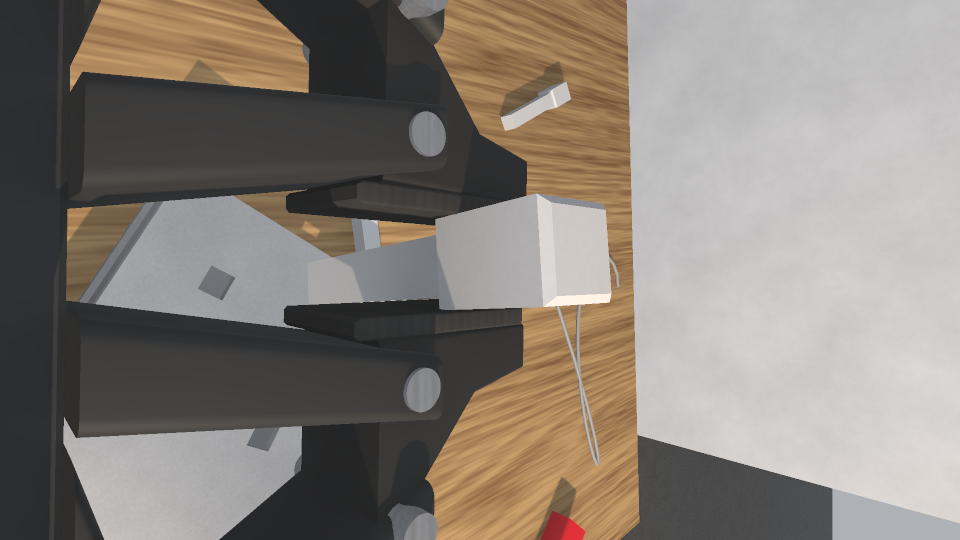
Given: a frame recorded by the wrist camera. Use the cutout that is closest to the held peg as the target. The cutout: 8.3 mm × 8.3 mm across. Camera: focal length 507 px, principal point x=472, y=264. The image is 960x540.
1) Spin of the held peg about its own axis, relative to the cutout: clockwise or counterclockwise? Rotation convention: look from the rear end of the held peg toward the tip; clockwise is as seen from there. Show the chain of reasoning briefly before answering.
Across its tip, its midline runs from x=327, y=262 to x=328, y=304
Matched to the cutout, that would run from x=336, y=265 to x=319, y=302
So it's rolled about 28° counterclockwise
So: Counterclockwise
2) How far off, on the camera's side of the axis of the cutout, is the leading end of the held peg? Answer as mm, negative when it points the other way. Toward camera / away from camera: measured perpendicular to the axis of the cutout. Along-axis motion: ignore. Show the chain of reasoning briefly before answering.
Tip at x=328, y=283, cutout at x=216, y=283
Gap along the axis ≈ 82.1 mm
Pushed straight in, it lands at x=195, y=272
Its miss has a component of 22.8 px closer to the camera
Scale that way ≈ 3.43 px/mm
Offset = 22.8 / 3.43 = 6.6 mm
So: 6.6
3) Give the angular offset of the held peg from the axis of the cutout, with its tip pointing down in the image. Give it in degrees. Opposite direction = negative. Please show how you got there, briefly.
Tip at x=328, y=283
50 mm back along its center line: x=513, y=259
If it were straight, that would be at x=530, y=301
The difference has a component of 38.6 px up in the image
At about 8.2 px/mm, that's 38.6 / 8.2 = 4.7 mm
Its rear end leans asin(4.7 / 50) = 5° that way, so its tip points down in the image
So: 5
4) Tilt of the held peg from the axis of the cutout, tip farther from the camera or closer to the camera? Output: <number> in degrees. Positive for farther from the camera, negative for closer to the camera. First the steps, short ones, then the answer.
If it were straight, the held peg would be seen about 29° from end-on
It's seen about 25° from end-on
Its rear end leans 29 - 25 = 4° closer to the camera, so its tip points farther from the camera
So: 4
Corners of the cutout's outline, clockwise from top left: x=211, y=265, x=235, y=277, x=222, y=300, x=197, y=288
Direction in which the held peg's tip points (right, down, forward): [-0.66, 0.09, 0.75]
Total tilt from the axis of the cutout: 7°
